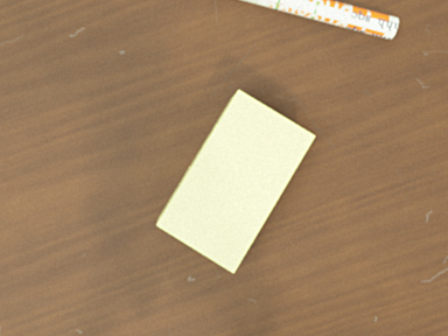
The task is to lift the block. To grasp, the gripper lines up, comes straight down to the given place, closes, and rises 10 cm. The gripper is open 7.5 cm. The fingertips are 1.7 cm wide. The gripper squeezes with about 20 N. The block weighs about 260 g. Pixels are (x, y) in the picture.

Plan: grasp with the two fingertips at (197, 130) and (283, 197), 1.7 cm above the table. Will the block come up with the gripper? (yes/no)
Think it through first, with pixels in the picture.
Way in: clear.
The fingers overlap it by 3.3 cm from their tips.
Width at the pads: 5.9 cm
Once gripped, the pads press on it about 5° from head-on.
Weight: about 260 g
Center of mass: (232, 179), 1.3 cm horizontally from the middle of where it's gripped
The pads can hold that.
Answer: yes
